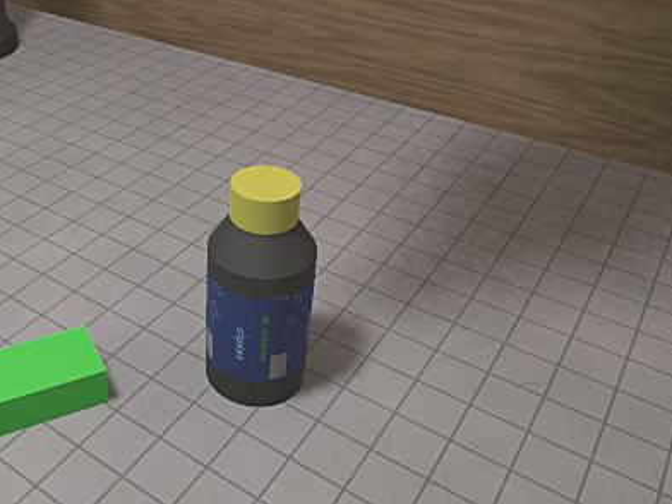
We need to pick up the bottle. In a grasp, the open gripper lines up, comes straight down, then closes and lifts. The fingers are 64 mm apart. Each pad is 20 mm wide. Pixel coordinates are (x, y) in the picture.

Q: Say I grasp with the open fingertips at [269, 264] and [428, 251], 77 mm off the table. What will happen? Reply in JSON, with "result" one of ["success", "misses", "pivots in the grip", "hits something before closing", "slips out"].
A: {"result": "hits something before closing"}
